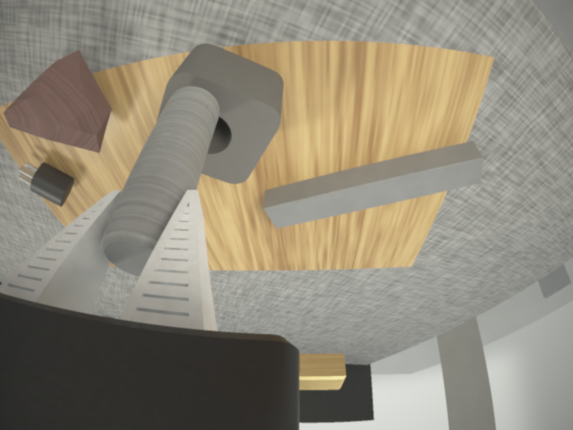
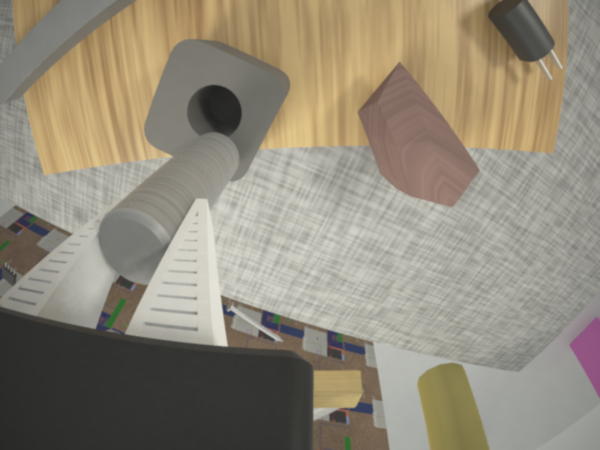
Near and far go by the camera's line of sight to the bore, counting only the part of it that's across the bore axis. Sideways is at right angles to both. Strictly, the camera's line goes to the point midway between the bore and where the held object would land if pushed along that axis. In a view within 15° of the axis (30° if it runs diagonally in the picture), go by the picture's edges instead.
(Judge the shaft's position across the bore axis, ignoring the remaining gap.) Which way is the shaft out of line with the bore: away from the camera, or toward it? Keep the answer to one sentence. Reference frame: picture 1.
It is out of line toward the camera.
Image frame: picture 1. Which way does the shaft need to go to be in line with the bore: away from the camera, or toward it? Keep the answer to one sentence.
It needs to go away from the camera.
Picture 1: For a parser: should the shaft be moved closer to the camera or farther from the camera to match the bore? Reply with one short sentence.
It should be moved farther from the camera.
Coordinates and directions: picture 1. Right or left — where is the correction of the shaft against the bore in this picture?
Right
